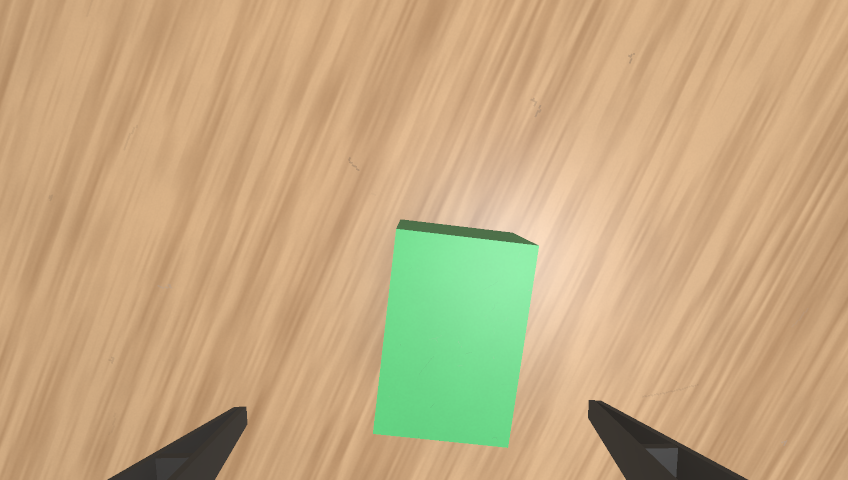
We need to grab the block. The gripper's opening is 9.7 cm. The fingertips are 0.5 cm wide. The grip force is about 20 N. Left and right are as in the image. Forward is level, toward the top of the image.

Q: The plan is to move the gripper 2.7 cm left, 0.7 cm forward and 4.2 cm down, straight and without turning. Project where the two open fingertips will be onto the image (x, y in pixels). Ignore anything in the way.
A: (215, 339) and (475, 335)

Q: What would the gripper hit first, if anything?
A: The block

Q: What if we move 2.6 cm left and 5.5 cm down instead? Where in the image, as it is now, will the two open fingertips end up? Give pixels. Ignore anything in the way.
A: (235, 345) and (474, 341)

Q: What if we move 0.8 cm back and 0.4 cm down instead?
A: (253, 433) and (581, 427)

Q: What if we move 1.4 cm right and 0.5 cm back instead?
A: (297, 432) and (635, 426)

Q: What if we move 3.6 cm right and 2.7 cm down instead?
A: (382, 374) and (662, 369)

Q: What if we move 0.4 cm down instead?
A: (253, 408) and (584, 402)

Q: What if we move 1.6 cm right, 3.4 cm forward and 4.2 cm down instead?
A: (329, 268) and (591, 264)
